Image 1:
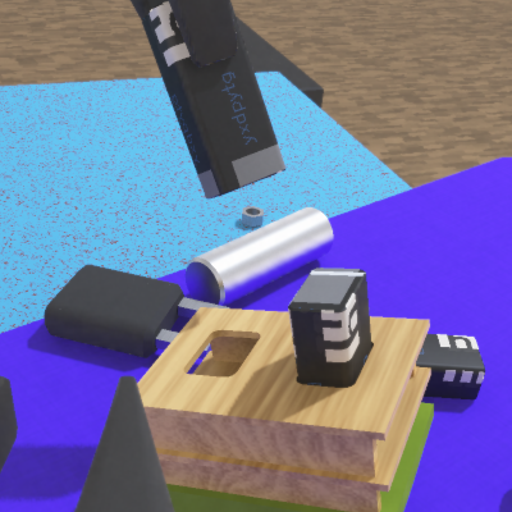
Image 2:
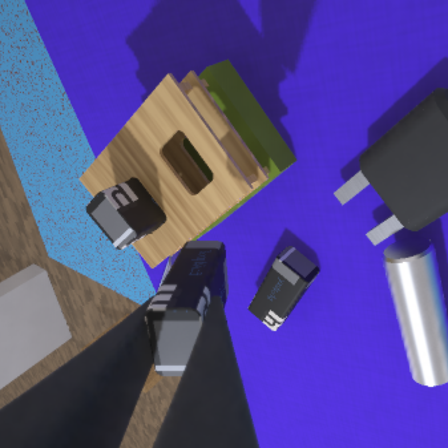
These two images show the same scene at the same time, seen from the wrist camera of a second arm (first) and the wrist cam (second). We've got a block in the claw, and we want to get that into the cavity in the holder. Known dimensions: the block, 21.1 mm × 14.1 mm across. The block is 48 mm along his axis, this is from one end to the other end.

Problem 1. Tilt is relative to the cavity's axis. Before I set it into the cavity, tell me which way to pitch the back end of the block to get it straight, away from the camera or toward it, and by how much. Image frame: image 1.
Toward the camera by 18°
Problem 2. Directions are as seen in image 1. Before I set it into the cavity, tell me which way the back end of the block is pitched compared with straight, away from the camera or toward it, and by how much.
Away from the camera by 18°
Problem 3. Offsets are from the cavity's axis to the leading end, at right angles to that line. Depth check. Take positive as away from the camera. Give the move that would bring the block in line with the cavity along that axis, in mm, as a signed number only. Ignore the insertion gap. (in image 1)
-33.0
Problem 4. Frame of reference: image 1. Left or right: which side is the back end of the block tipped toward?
Left
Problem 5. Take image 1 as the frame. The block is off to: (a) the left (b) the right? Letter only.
b
